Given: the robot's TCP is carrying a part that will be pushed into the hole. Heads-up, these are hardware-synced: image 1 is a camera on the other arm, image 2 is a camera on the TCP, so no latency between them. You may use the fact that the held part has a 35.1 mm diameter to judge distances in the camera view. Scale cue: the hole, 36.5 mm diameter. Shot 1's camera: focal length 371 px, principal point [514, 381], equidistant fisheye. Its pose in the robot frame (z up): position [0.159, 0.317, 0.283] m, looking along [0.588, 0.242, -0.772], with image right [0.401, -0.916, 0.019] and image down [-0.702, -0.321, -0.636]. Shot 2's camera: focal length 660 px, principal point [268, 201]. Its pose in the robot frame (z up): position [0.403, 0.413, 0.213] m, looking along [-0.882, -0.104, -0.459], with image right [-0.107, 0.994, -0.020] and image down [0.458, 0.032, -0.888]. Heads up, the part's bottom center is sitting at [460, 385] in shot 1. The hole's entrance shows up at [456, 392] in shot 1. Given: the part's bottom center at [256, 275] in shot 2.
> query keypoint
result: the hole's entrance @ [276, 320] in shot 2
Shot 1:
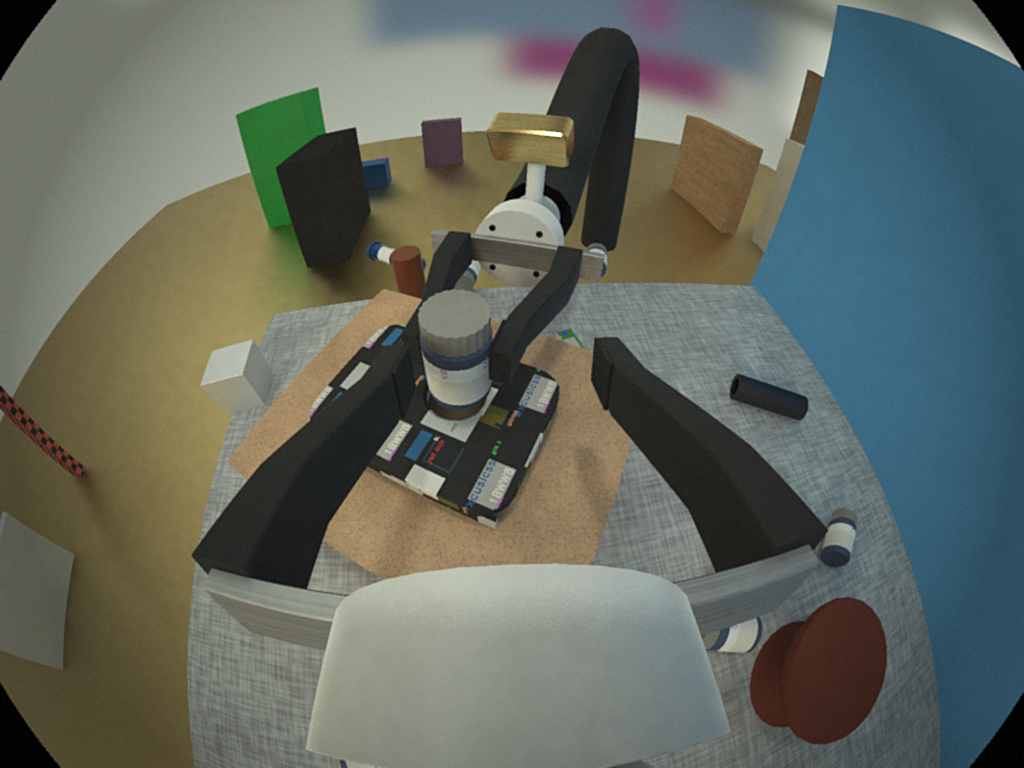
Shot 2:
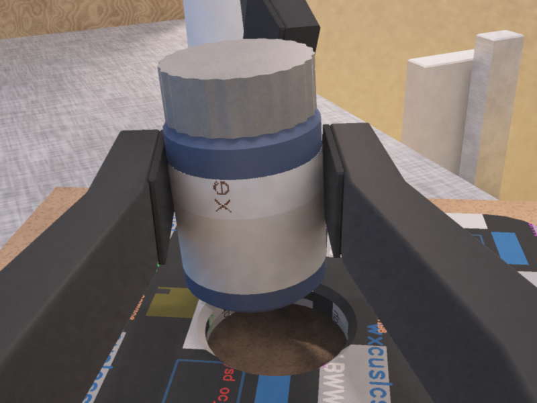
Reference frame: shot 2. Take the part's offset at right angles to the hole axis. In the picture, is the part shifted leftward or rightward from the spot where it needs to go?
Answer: It's shifted leftward.
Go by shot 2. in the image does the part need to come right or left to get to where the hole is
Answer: right
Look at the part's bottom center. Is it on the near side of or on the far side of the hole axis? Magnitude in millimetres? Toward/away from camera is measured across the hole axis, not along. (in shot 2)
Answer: Far side, 2.9 mm
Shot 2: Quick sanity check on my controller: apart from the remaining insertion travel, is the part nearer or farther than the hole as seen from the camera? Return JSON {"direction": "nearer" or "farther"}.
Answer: {"direction": "farther"}
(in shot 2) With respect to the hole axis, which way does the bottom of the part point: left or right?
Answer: Right
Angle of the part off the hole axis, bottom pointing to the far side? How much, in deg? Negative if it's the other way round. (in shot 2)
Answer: -1
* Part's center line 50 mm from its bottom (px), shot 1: [455, 319]
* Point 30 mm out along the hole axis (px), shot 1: [450, 358]
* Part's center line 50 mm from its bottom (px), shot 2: [238, 79]
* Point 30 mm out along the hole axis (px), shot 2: [274, 216]
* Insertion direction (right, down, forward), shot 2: [0.02, 0.89, 0.46]
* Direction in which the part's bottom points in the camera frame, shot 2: [0.07, 0.89, 0.44]
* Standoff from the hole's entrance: 11.9 mm
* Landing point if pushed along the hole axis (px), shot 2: [257, 314]
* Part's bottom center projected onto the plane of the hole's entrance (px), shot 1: [462, 398]
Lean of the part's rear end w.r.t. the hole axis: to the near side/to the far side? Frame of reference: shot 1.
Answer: Near side
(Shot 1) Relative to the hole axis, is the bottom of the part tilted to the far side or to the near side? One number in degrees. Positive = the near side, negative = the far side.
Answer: -2
